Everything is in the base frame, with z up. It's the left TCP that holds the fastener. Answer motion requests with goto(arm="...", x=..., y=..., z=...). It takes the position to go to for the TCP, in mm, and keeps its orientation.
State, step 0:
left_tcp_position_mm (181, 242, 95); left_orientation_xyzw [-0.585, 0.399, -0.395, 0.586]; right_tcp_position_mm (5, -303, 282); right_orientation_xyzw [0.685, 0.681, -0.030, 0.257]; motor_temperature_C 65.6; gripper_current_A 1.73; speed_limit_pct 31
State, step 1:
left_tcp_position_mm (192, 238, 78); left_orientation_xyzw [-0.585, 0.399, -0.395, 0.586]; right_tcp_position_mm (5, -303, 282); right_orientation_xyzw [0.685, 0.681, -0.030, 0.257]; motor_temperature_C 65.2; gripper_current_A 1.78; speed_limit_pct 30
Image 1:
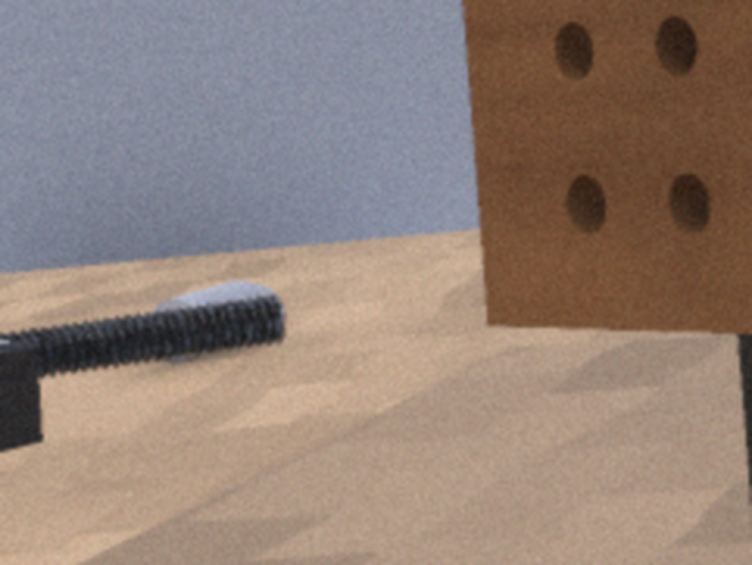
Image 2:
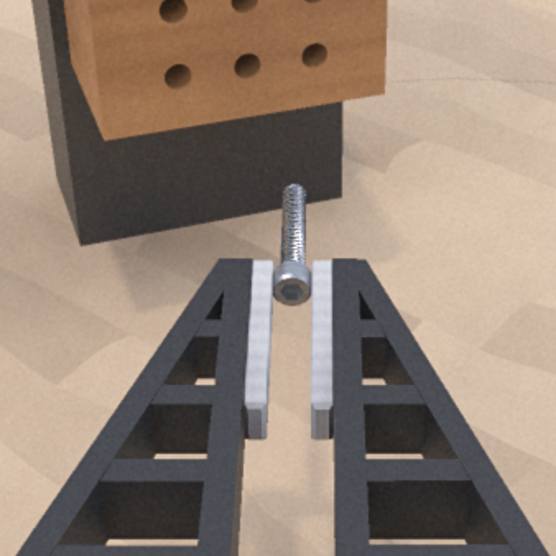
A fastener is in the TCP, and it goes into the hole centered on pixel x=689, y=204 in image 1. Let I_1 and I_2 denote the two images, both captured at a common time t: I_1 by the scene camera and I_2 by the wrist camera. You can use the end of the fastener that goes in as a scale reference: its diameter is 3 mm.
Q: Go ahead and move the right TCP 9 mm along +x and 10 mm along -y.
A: goto(arm="right", x=14, y=-313, z=282)
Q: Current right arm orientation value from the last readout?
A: [0.685, 0.681, -0.030, 0.257]
